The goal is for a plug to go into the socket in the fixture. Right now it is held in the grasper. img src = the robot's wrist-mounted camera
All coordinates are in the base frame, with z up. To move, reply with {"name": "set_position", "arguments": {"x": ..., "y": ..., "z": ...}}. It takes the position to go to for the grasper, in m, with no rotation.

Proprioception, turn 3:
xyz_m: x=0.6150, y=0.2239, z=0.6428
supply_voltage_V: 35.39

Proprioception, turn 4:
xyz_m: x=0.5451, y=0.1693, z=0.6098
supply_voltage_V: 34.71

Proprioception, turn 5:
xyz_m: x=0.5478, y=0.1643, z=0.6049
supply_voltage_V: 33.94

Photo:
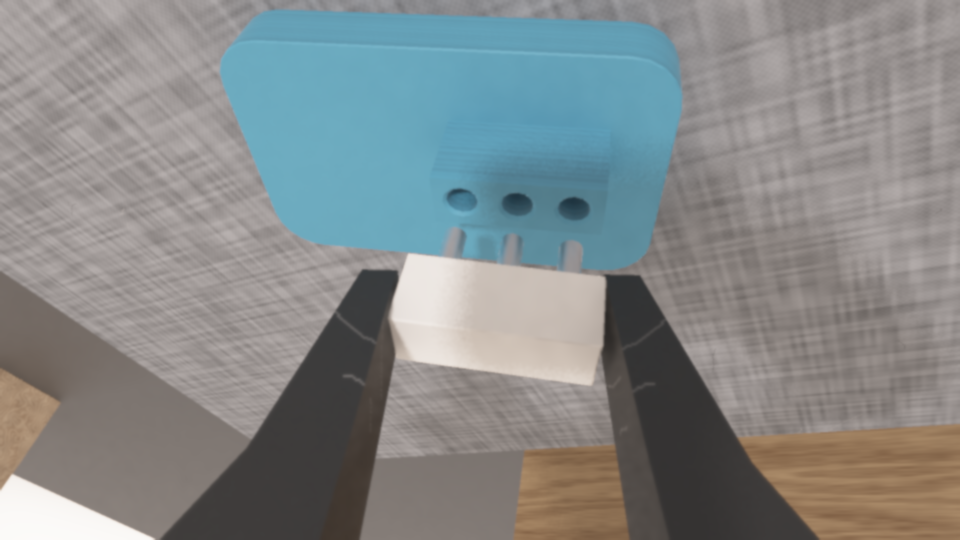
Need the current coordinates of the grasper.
x=0.5478, y=0.1643, z=0.6049

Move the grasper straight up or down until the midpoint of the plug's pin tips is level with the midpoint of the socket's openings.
{"name": "set_position", "arguments": {"x": 0.5478, "y": 0.1643, "z": 0.5970}}

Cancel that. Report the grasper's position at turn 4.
x=0.5451, y=0.1693, z=0.6098

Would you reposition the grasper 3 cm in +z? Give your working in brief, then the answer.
Now at x=0.5478, y=0.1643, z=0.6049
Move by x=0.0000, y=0.0000, z=0.0300
x: 0.5478 + 0.0000 = 0.5478
y: 0.1643 + 0.0000 = 0.1643
z: 0.6049 + 0.0300 = 0.6349
So: {"name": "set_position", "arguments": {"x": 0.5478, "y": 0.1643, "z": 0.6349}}
